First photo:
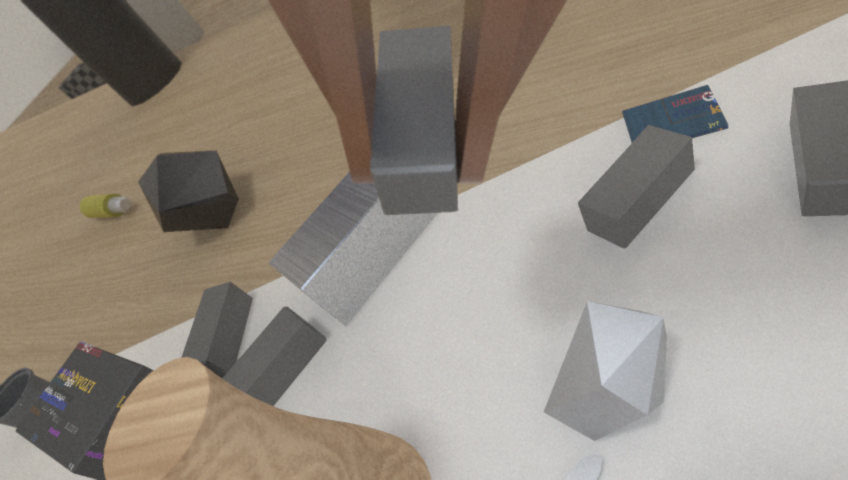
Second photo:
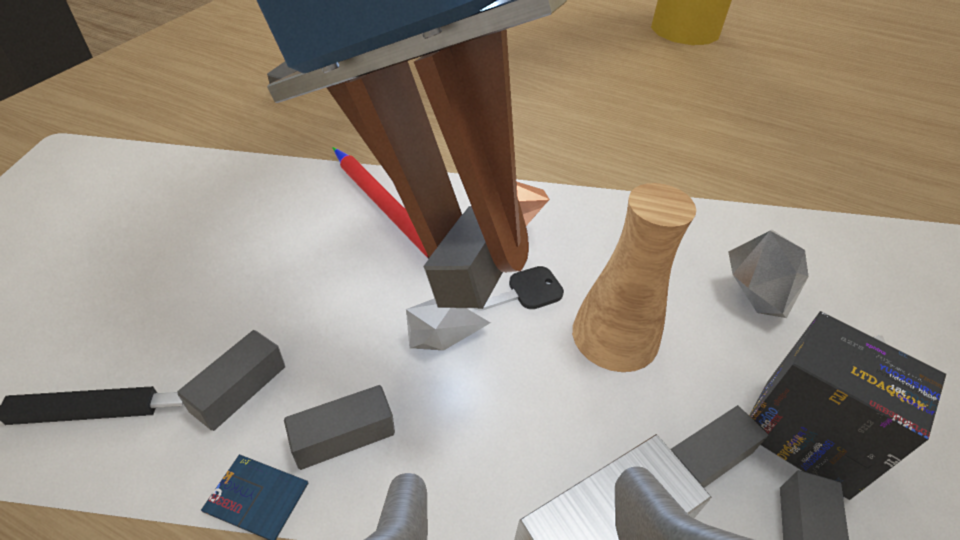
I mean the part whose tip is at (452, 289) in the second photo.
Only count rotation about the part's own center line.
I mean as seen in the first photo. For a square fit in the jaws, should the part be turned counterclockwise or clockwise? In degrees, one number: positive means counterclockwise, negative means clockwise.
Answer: -6
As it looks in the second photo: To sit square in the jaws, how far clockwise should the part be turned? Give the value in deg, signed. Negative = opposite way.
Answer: -6
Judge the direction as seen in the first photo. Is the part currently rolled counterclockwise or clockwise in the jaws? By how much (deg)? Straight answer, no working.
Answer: Counterclockwise, 6°
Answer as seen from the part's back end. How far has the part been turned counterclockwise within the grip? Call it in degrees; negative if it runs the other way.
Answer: +6
